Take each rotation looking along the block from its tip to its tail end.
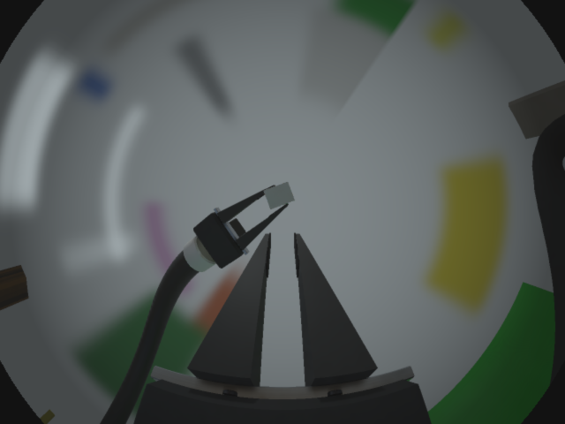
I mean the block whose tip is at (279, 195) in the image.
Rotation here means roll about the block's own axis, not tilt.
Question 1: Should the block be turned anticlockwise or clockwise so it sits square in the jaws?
anticlockwise
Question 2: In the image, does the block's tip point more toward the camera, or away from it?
toward
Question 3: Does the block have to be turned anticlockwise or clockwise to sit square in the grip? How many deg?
anticlockwise, 15 deg
